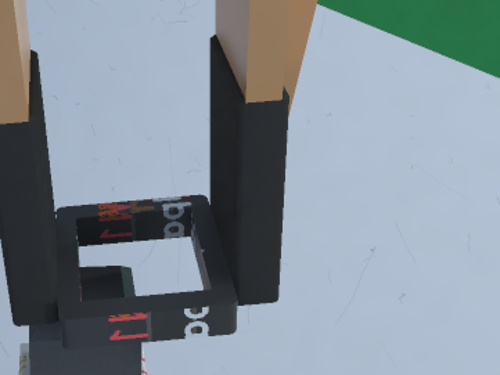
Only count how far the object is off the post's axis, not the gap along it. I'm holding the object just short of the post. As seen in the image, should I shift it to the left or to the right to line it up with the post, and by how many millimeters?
To the left, 8.8 mm
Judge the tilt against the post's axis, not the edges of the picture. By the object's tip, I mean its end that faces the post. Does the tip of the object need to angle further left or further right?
Further left
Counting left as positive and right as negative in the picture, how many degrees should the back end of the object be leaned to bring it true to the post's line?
-3.6°
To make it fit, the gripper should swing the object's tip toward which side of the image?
Left
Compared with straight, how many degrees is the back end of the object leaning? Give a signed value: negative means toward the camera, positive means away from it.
-5.5°
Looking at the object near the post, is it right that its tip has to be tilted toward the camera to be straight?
Yes
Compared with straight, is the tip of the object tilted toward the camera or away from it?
The tip is tilted 5.5° away from the camera.
